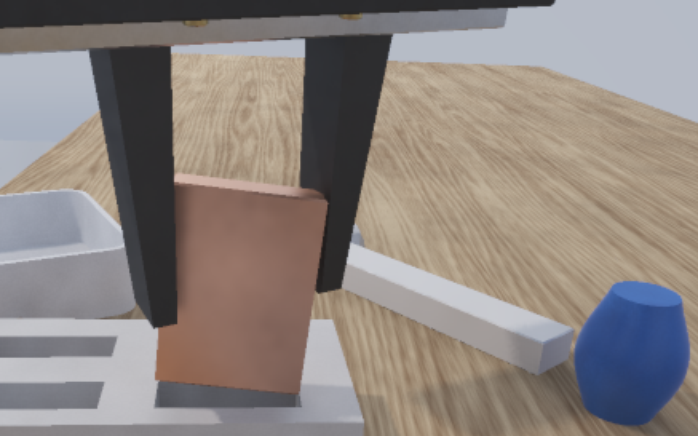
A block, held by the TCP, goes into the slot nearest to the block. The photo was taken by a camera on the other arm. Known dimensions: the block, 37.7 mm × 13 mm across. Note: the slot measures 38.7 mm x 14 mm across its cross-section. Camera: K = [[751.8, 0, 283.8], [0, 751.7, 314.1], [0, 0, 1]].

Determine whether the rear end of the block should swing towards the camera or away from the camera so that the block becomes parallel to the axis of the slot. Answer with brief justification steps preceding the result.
If it were straight, the block would be seen about 60° from end-on
It's seen about 65° from end-on
Its rear end leans 65 - 60 = 5° away from the camera, so its leading end points towards the camera
=> towards
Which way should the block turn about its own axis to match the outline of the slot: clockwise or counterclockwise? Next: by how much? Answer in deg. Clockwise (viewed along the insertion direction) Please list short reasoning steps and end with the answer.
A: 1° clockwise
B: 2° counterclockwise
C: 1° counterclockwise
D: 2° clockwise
Across its leading end, its midline runs from (159, 371) to (295, 385)
Matched to the slot, that would run from (159, 372) to (295, 383)
So it's rolled about 2° clockwise
=> B
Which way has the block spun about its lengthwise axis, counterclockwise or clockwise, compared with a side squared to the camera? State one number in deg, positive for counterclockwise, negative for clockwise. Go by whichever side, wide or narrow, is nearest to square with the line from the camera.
1
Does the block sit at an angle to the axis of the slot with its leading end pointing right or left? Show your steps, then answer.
Leading end at (228, 378)
50 mm back along its center line: (248, 194)
If it were straight, that would be at (229, 196)
The difference has a component of 19.9 px right
At about 4.13 px/mm, that's 19.9 / 4.13 = 4.8 mm
Its rear end leans asin(4.8 / 50) = 6° that way, so its leading end points left
=> left
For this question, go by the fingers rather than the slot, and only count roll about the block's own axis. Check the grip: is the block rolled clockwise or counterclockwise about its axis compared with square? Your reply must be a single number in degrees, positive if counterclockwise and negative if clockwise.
-25
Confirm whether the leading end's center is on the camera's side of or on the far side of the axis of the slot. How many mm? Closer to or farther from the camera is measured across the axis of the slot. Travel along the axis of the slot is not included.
0.0 mm
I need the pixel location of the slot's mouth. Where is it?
(228, 394)
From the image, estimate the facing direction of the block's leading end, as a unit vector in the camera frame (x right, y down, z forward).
[-0.13, 0.93, 0.34]
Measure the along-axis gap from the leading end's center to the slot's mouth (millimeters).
4.9 mm
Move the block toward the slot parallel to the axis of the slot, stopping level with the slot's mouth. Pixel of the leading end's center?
(228, 394)
